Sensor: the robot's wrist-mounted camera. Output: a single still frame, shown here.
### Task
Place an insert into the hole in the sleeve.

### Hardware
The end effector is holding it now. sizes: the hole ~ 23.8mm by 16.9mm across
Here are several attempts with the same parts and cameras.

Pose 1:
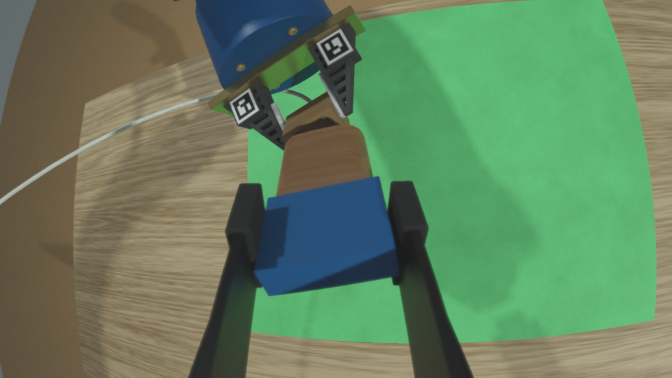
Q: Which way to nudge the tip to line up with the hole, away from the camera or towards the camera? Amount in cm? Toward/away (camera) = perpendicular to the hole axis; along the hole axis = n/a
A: away, 0.31 cm
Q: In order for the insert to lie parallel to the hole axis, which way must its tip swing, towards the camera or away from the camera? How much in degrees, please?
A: 0°
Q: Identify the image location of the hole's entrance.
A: (317, 138)

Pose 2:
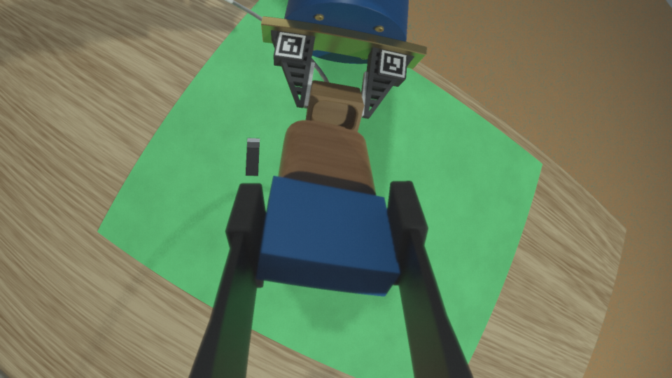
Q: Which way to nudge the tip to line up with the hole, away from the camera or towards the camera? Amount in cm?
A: away, 0.29 cm
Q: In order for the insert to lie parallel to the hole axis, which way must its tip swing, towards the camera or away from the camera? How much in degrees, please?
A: away, 2°
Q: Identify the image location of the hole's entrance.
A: (333, 117)

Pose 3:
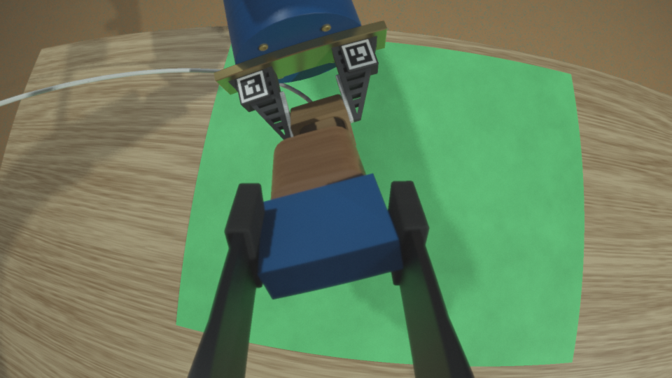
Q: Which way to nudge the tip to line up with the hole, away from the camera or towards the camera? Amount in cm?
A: away, 0.14 cm
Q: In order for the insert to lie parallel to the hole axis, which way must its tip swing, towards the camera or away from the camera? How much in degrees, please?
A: 0°
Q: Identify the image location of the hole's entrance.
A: (324, 136)

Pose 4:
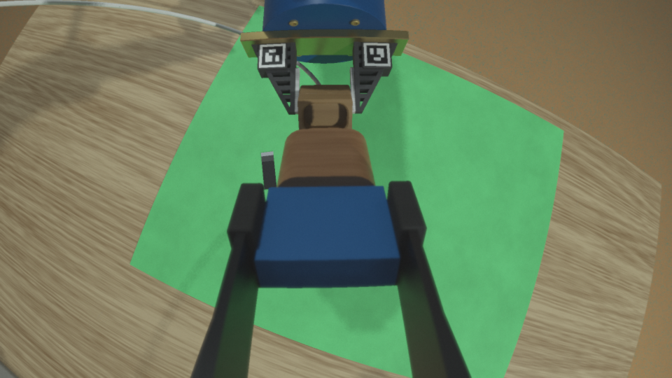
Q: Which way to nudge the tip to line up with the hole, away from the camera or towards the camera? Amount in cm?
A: 0.00 cm
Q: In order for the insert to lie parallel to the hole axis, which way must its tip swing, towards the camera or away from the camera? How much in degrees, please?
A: 0°
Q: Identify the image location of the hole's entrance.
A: (325, 118)

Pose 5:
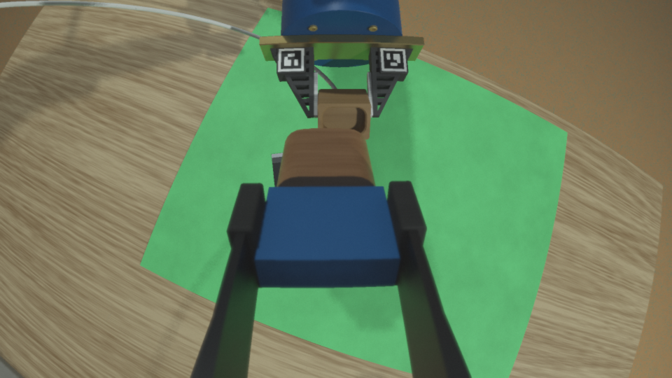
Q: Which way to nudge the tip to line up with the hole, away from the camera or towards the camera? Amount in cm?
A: away, 0.45 cm
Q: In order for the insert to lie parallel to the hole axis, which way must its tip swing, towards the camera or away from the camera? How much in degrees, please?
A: 0°
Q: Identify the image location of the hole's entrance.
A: (344, 122)

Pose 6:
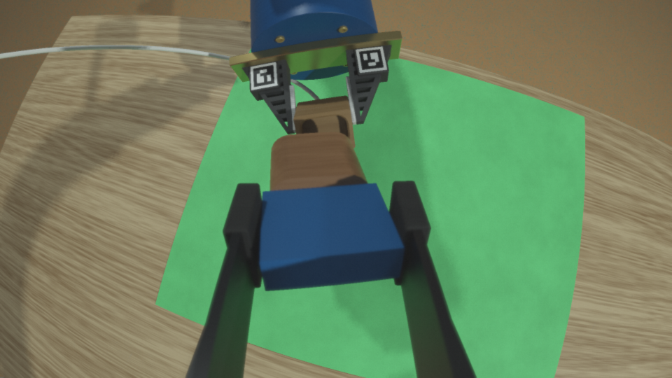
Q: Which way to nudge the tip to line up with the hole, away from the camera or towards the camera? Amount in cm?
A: towards, 0.15 cm
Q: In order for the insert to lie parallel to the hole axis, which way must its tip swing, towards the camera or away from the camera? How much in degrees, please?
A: away, 1°
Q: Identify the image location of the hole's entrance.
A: (324, 133)

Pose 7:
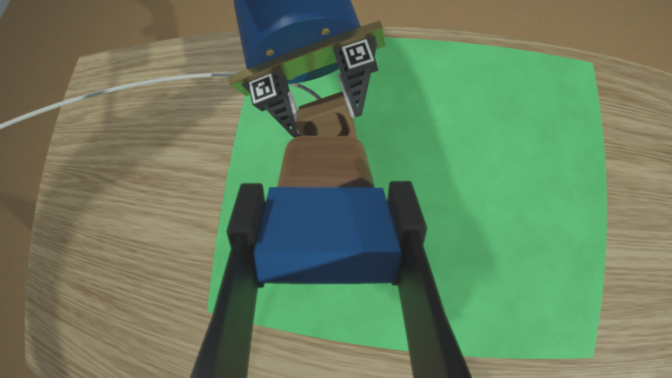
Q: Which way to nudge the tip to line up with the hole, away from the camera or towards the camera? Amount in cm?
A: away, 0.23 cm
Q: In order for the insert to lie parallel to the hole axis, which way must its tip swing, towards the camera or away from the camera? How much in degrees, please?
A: towards, 3°
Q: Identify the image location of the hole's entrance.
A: (326, 131)

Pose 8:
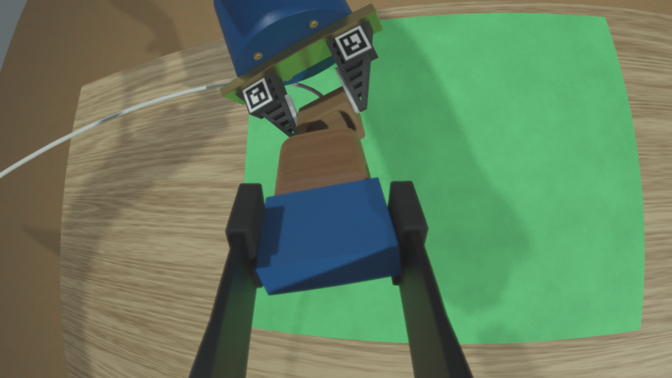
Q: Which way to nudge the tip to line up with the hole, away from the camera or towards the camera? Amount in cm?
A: towards, 0.05 cm
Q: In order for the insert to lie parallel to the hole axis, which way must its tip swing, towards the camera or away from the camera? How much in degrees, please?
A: towards, 1°
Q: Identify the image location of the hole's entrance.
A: (330, 131)
